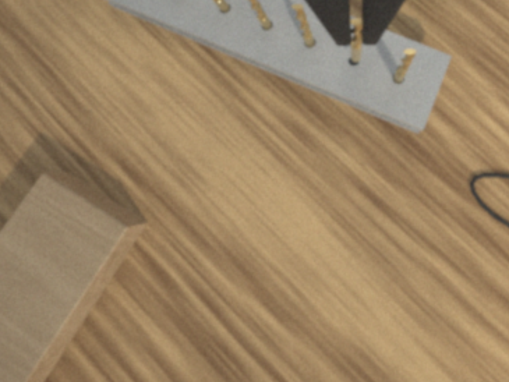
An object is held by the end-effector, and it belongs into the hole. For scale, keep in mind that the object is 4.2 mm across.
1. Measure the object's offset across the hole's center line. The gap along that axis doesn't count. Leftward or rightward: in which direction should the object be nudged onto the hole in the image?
Leftward
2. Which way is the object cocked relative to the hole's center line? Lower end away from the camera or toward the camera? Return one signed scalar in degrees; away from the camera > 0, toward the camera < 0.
4
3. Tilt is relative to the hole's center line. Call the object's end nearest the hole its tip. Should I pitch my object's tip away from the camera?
No.
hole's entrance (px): (353, 60)
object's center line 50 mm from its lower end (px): (356, 24)
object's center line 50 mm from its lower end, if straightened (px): (355, 12)
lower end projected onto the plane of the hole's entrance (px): (356, 61)
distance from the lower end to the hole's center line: 0.0012 m
